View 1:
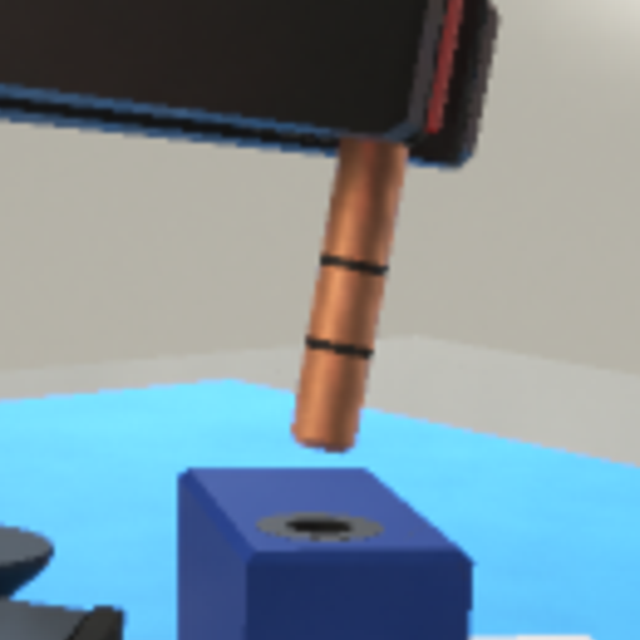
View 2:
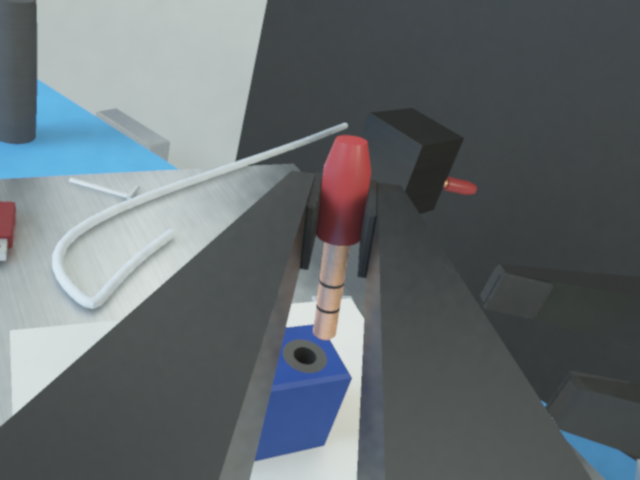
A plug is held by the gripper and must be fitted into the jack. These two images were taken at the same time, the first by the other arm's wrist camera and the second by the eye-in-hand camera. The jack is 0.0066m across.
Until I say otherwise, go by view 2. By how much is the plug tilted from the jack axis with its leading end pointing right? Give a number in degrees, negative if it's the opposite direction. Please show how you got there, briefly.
Leading end at (324, 335)
50 mm back along its center line: (349, 158)
If it were straight, that would be at (381, 174)
The difference has a component of 35.8 px left
At about 4.4 px/mm, that's 35.8 / 4.4 = 8.1 mm
Its upper end leans asin(8.1 / 50) = 9° that way, so its leading end points right
Answer: 9
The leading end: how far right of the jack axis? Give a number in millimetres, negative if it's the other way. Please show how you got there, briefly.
Leading end at (324, 335), jack at (304, 355)
Gap along the axis ≈ 8.1 mm
Pushed straight in, it lands at (316, 356)
Its miss has a component of 11.3 px right
Scale that way ≈ 3.63 px/mm
Offset = 11.3 / 3.63 = 3.1 mm
Answer: 3.1
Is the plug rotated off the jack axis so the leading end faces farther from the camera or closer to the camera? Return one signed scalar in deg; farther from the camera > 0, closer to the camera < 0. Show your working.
If it were straight, the plug would be seen about 49° from end-on
It's seen about 55° from end-on
Its upper end leans 55 - 49 = 6° farther from the camera, so its leading end points closer to the camera
Answer: -6
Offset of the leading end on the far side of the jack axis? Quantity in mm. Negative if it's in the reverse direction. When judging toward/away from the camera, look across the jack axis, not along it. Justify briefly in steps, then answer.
View 2: leading end at (324, 335), jack at (304, 355)
View 1: leading end at (321, 449), jack at (319, 526)
Let g be the gap along the axis, d the offset away from view 2's camera, and s the offset to the right in view 2
s ≈ 3.1 mm
In view 2 it looks 6.8 mm out along the axis: 0.73 g + 0.69 d - 0.01 s = 6.8
In view 1 it looks 7.2 mm out along the axis: 0.98 g - 0.09 d - 0.19 s = 7.2
Solving: g = 8.1 mm, d = 1.4 mm
Answer: 1.4
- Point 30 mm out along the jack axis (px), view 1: (328, 204)
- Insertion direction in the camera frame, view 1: [-0.04, 0.93, 0.37]
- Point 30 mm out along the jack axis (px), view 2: (333, 270)
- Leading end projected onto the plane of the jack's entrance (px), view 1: (318, 534)
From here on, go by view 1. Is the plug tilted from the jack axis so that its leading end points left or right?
Left
